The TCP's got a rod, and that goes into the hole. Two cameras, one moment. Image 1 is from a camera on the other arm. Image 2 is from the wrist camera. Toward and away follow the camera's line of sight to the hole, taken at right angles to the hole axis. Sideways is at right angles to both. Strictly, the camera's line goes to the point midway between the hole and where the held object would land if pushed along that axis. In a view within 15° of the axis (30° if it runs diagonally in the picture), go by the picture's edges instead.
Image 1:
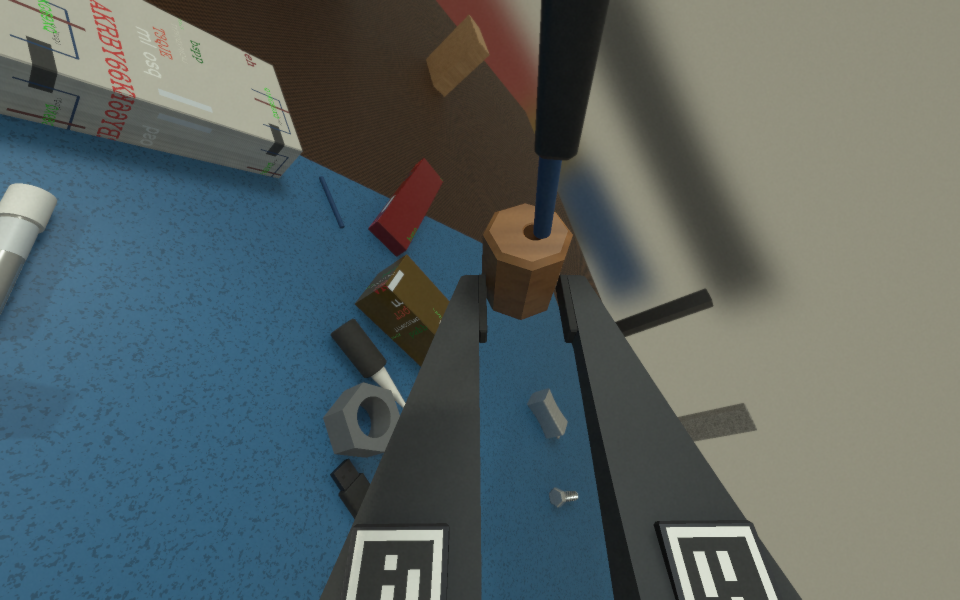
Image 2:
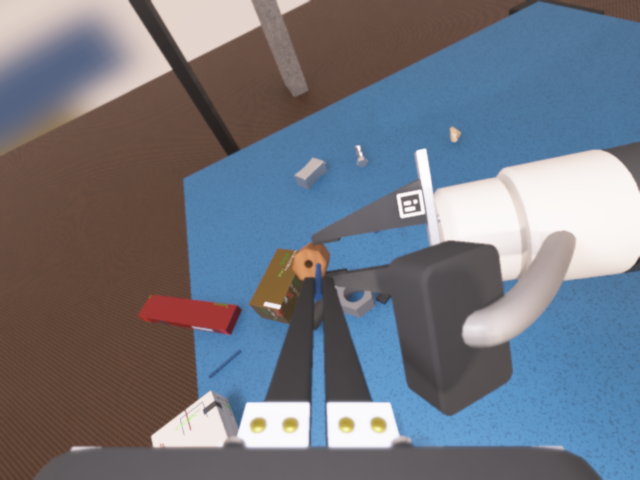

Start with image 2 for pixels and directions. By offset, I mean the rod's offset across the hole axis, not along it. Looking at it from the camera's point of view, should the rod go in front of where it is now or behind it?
behind
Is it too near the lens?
Yes
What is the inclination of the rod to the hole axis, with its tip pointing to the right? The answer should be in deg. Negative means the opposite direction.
-9
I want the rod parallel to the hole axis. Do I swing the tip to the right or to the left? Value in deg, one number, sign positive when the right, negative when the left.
9
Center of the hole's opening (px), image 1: [534, 231]
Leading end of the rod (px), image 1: [542, 231]
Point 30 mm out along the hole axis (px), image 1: [557, 119]
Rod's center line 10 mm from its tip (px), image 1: [545, 201]
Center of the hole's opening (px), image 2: [308, 264]
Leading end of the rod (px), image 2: [318, 265]
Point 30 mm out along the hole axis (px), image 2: [299, 277]
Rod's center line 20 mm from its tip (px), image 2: [318, 277]
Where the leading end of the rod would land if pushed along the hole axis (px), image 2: [320, 262]
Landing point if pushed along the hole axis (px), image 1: [536, 255]
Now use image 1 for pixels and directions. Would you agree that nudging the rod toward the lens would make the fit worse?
Yes
